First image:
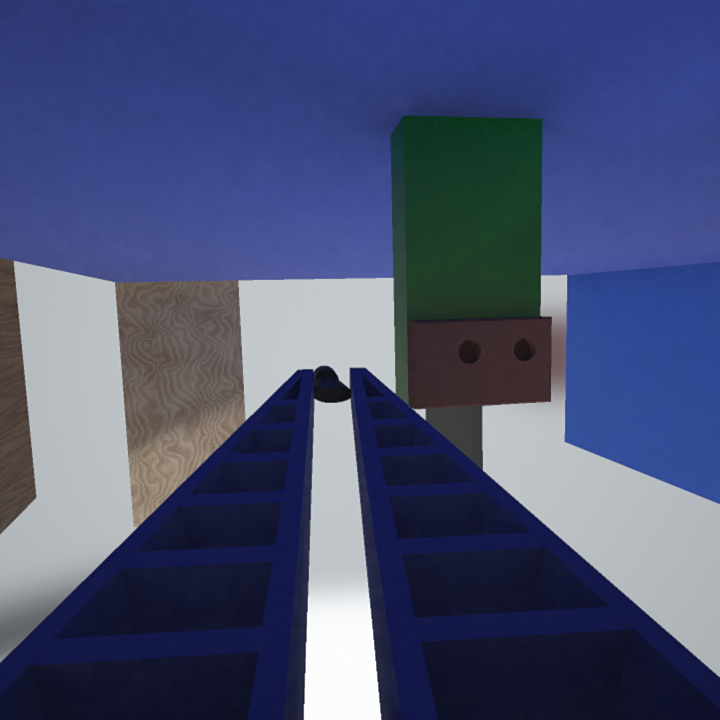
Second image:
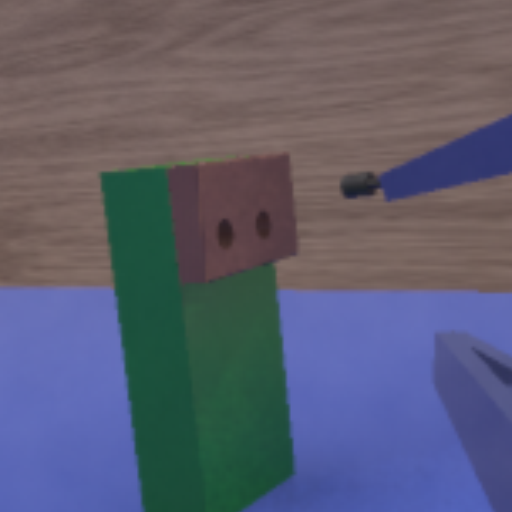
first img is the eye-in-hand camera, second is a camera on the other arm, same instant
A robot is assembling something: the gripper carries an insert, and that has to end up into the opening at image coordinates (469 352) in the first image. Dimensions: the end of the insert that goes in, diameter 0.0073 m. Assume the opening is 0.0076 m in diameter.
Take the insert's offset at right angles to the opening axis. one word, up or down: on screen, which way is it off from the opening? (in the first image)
down

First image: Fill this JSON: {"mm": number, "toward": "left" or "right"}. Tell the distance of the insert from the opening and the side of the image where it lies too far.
{"mm": 46.7, "toward": "left"}

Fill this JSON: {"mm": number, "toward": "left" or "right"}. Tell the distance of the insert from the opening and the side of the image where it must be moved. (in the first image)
{"mm": 46.7, "toward": "right"}

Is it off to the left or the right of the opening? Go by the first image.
left

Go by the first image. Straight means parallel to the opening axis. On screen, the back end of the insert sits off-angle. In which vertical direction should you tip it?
Up
